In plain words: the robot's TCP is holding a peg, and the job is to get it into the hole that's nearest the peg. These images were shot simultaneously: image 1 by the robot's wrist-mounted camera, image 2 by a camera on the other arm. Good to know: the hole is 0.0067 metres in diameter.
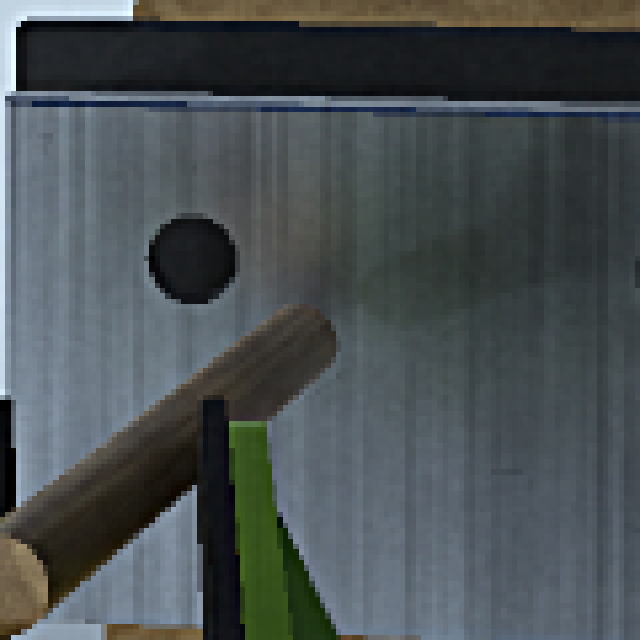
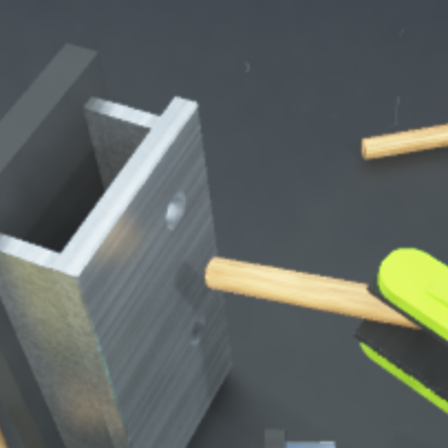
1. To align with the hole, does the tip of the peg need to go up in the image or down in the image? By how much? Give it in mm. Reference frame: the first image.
Up, 3.9 mm

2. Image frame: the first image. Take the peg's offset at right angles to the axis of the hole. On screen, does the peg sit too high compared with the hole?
No

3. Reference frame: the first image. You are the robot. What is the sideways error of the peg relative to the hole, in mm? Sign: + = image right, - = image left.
+8.6 mm

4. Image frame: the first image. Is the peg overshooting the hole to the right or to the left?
right

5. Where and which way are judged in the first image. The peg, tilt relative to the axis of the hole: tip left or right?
Right

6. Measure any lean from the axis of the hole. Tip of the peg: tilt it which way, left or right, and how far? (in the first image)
12° to the left

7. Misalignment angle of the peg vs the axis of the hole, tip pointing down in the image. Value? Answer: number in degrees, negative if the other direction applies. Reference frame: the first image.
0
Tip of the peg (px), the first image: (300, 342)
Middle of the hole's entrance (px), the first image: (192, 259)
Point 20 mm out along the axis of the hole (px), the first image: (160, 323)
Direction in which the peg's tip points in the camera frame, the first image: [0.34, -0.05, 0.94]
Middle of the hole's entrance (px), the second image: (176, 210)
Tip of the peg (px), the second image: (213, 272)
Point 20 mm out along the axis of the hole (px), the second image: (283, 244)
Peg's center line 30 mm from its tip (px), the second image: (373, 302)
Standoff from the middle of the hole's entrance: 8.2 mm
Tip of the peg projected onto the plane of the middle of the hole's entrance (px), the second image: (172, 258)
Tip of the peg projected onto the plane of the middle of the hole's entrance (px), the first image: (309, 315)
